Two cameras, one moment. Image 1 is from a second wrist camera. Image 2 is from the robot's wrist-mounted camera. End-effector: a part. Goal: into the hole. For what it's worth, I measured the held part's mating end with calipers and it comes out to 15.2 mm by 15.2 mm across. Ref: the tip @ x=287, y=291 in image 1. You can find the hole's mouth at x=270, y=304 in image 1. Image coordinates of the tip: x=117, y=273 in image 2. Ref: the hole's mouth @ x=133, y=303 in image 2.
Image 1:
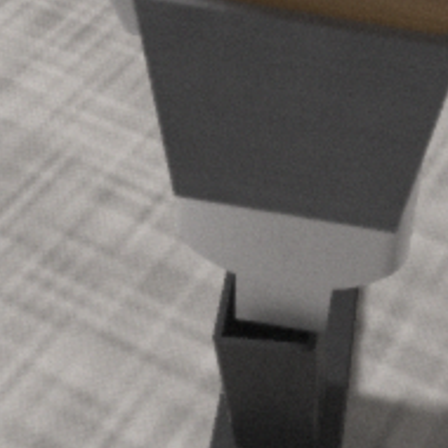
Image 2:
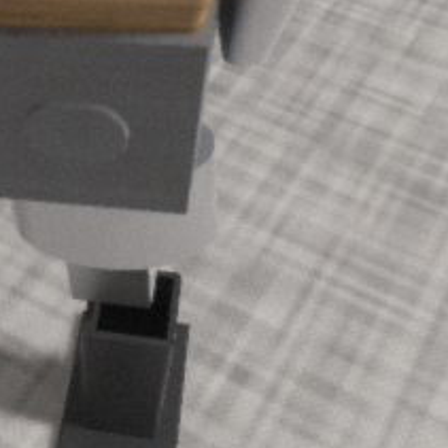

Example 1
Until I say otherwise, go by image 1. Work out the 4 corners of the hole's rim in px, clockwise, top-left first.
x=235, y=267, x=317, y=274, x=307, y=344, x=221, y=336
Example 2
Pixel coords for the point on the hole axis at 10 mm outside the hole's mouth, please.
x=267, y=271
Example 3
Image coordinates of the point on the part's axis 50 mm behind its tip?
x=308, y=62
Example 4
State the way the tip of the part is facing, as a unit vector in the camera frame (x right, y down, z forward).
[-0.09, 0.57, 0.82]
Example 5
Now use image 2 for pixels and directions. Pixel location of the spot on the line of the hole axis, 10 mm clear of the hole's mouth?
x=135, y=274
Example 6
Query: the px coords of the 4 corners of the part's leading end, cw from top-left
x=89, y=241, x=159, y=248, x=148, y=307, x=75, y=299
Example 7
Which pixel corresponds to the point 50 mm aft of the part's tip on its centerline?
x=99, y=70
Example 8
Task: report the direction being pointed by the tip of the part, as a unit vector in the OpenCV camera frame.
[0.09, 0.54, 0.83]
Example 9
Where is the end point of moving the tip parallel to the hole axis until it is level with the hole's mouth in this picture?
x=116, y=293
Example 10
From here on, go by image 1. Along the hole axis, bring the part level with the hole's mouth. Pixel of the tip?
x=288, y=314
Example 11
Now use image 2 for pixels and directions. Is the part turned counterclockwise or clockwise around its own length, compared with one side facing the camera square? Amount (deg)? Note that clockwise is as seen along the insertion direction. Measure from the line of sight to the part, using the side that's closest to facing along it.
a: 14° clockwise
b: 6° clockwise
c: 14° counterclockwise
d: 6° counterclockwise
a
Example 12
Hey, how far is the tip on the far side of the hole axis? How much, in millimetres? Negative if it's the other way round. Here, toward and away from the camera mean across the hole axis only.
2.0
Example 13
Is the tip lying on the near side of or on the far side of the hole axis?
far side
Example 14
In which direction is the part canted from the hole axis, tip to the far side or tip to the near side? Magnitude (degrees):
far side, 1°
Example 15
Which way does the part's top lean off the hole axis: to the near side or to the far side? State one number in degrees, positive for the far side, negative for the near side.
-1
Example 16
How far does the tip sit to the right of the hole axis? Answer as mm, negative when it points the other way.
-3.5
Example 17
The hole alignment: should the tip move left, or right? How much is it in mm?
right, 3.5 mm
